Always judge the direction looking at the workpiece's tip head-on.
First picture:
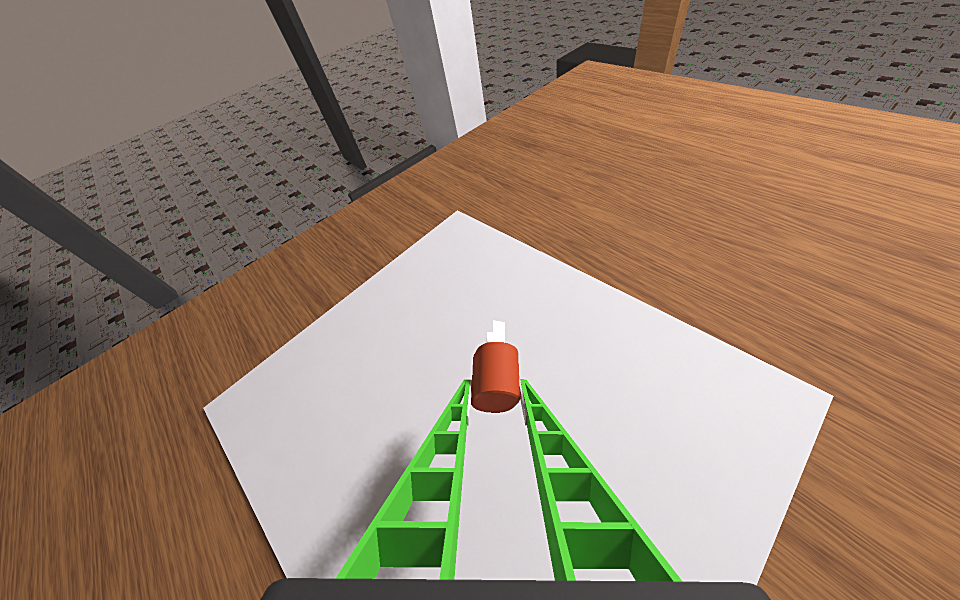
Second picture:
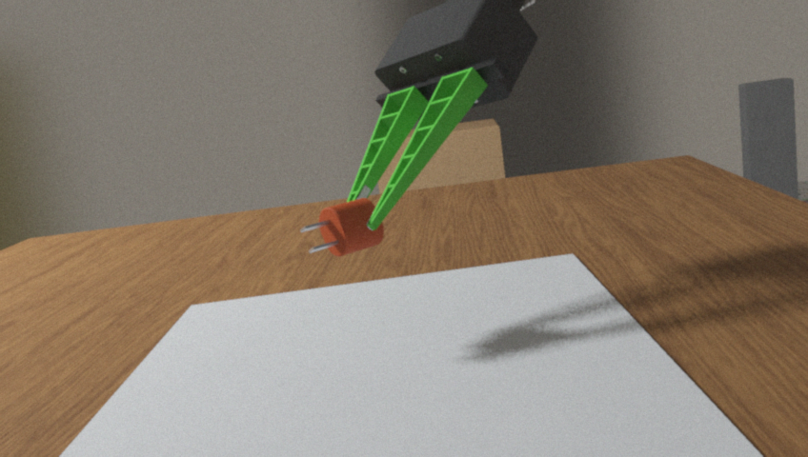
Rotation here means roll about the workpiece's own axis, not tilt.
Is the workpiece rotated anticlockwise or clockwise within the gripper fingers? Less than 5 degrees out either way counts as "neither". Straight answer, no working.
Anticlockwise

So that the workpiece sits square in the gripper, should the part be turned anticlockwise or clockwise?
Clockwise
